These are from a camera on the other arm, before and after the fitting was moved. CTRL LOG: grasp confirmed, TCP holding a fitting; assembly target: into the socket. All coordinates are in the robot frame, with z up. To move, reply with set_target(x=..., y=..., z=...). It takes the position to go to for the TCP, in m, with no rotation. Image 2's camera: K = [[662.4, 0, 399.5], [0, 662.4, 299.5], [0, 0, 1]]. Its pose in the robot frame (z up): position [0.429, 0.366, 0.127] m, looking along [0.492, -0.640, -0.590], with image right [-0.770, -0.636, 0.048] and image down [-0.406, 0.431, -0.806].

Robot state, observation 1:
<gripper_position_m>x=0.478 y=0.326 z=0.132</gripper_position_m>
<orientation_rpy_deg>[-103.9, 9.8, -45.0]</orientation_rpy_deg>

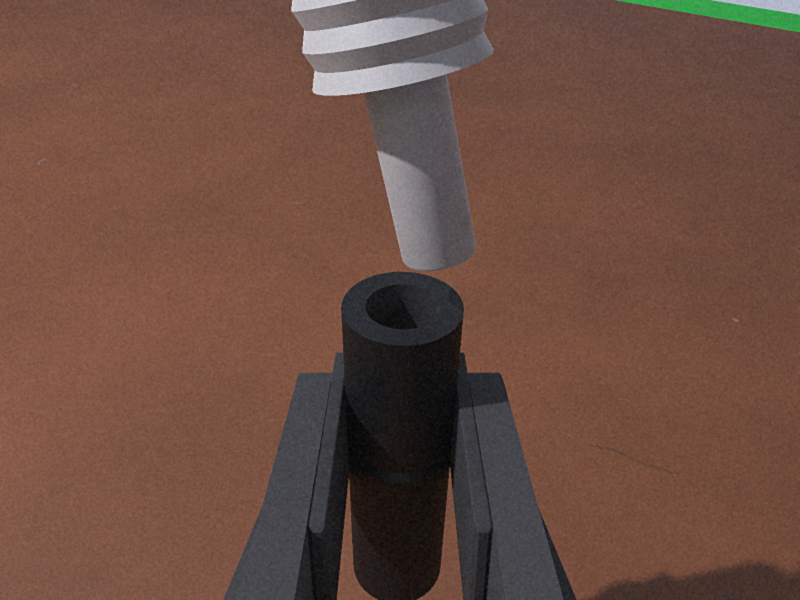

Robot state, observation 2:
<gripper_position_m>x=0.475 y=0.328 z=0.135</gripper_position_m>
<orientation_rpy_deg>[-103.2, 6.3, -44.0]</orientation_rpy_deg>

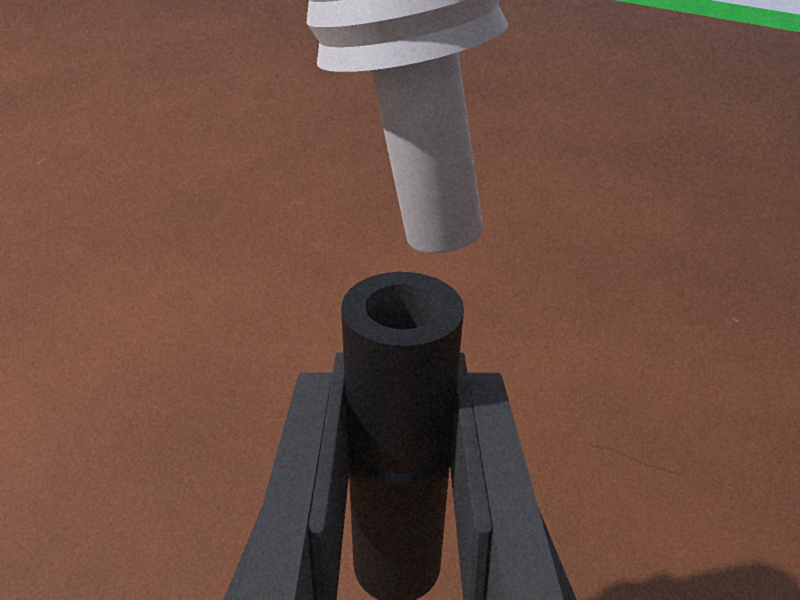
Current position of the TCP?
x=0.475 y=0.328 z=0.135
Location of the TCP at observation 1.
x=0.478 y=0.326 z=0.132
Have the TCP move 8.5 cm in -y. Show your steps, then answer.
Now at x=0.475 y=0.328 z=0.135
Move by x=0.000 y=-0.085 z=0.000
x: 0.475 + 0.000 = 0.475
y: 0.328 - 0.085 = 0.243
z: 0.135 + 0.000 = 0.135
So: set_target(x=0.475, y=0.243, z=0.135)
